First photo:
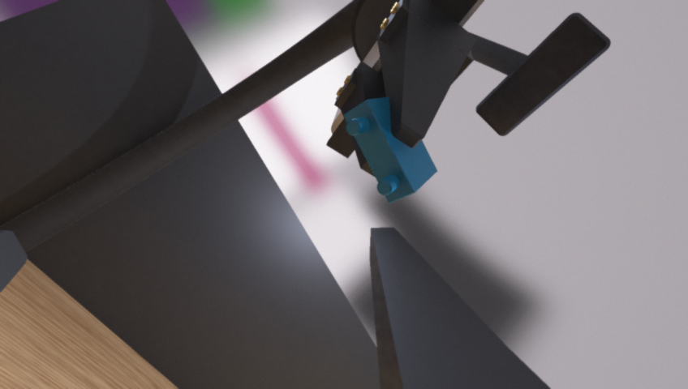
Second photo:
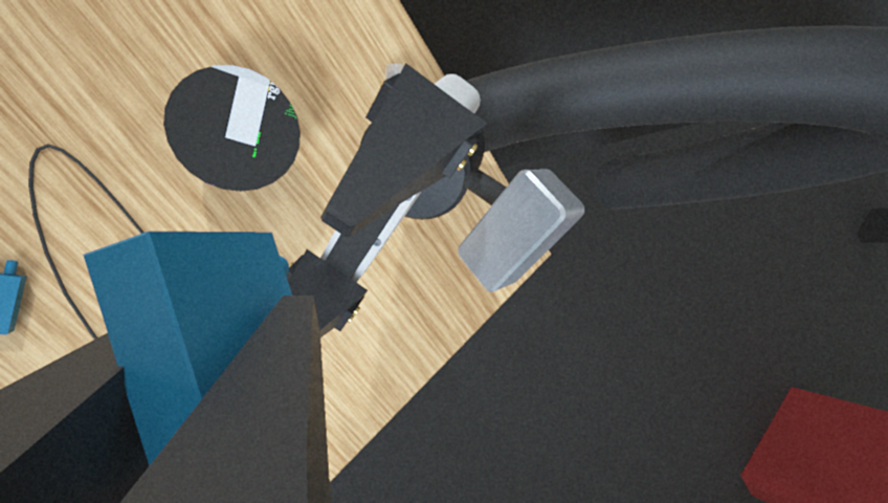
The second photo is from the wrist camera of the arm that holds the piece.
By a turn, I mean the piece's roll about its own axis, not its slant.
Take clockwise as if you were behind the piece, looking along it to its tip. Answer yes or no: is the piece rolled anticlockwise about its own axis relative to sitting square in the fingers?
Yes
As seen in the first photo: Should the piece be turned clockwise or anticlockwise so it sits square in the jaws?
Anticlockwise
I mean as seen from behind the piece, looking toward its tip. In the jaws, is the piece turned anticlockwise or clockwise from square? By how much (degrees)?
17° anticlockwise
